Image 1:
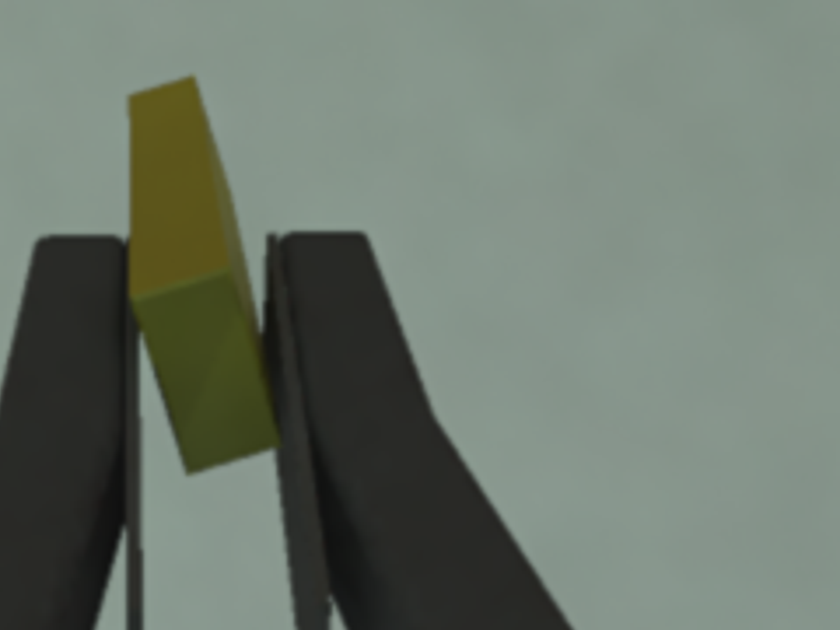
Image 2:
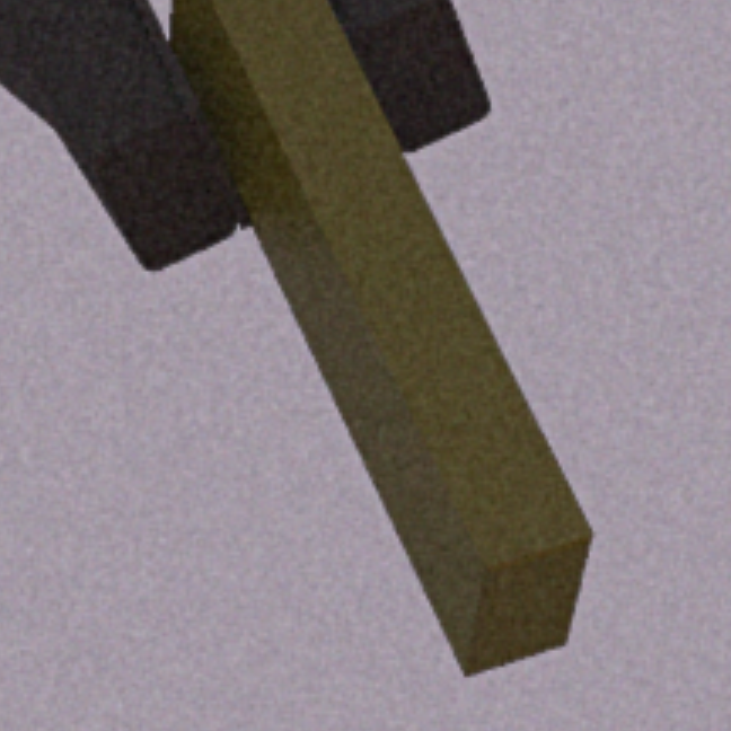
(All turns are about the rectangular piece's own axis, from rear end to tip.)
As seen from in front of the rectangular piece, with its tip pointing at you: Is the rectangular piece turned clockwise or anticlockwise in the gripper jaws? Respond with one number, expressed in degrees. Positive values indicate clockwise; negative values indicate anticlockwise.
+17
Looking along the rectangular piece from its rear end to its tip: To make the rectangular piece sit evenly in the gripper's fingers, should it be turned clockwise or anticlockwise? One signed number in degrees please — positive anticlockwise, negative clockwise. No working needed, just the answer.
-17
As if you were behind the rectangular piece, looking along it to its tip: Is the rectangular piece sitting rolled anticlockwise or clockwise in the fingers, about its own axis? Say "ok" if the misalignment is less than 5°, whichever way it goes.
Anticlockwise
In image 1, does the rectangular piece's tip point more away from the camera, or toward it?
Away
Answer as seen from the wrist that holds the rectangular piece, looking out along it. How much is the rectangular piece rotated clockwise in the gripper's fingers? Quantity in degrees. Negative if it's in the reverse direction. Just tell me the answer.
-17
